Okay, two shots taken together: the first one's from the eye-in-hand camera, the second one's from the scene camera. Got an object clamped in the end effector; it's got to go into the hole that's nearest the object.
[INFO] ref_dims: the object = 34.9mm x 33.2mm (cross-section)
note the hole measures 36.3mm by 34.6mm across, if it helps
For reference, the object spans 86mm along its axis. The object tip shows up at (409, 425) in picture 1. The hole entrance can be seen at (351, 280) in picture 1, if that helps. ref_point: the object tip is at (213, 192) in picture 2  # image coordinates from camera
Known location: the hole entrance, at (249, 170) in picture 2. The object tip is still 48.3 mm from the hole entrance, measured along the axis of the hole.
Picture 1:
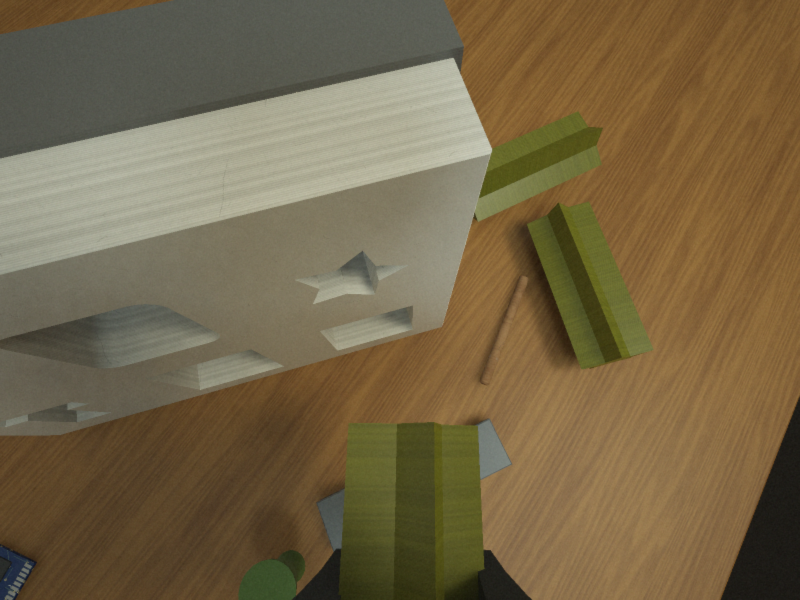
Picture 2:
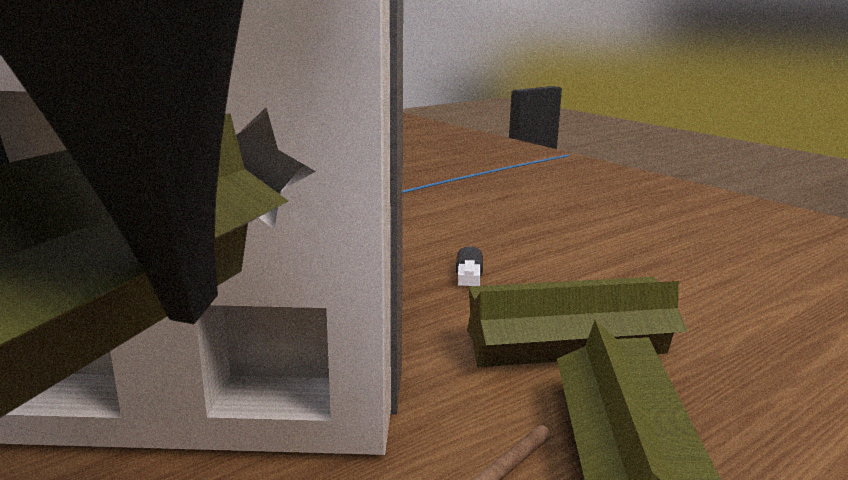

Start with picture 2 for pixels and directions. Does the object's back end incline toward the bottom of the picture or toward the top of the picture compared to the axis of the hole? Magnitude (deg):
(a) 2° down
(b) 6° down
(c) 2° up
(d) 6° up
c
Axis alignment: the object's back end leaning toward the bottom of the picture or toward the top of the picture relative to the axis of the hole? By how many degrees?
2° up
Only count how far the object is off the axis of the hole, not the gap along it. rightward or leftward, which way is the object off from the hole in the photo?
rightward
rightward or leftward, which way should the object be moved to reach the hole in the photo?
leftward
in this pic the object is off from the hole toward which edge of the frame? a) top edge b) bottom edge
a
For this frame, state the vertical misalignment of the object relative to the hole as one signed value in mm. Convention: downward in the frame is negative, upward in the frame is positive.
+7.2 mm
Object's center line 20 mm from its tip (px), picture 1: (409, 507)
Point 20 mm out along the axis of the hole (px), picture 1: (367, 338)
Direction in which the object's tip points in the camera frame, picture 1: [0.01, -0.95, 0.32]
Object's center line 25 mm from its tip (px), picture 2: (132, 224)
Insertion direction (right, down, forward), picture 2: [0.03, -0.34, 0.94]
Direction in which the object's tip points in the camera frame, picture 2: [0.31, -0.30, 0.90]
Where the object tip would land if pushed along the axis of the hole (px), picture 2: (267, 145)
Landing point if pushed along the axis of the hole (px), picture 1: (365, 266)
